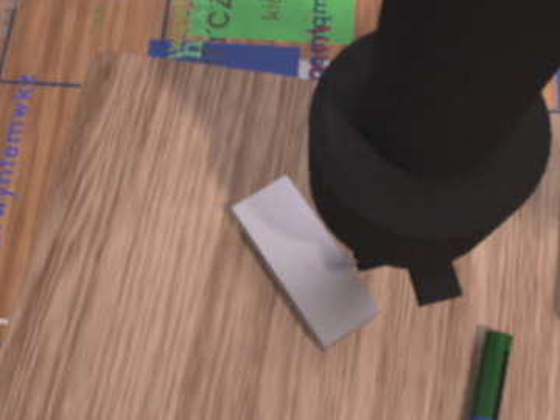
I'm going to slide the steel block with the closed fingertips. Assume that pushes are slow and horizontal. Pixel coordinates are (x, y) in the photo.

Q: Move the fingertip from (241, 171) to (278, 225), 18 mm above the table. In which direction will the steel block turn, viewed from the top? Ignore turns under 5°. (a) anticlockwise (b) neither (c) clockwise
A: b
